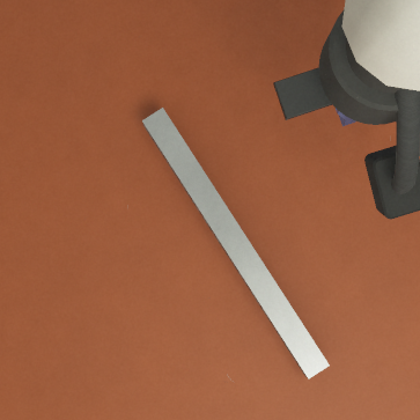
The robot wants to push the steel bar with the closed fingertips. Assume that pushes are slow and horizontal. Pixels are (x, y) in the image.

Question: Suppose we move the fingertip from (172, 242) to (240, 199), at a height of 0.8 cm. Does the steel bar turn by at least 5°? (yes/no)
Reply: yes

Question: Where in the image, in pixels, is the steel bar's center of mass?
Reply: (234, 243)

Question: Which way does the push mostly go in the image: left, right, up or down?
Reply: right
